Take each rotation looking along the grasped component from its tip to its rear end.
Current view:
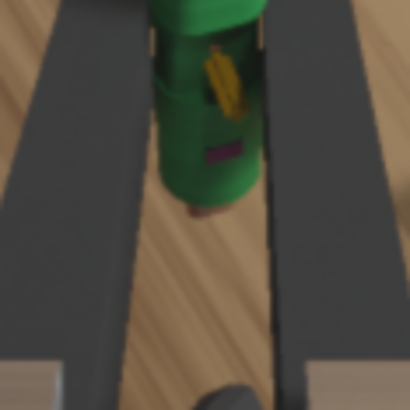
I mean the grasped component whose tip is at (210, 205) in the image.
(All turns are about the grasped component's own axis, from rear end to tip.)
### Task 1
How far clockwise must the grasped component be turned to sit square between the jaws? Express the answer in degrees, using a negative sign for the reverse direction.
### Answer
-18
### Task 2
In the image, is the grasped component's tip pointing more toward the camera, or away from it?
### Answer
away
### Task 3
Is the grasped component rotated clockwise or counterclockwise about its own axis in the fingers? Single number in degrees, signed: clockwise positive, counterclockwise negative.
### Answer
+18
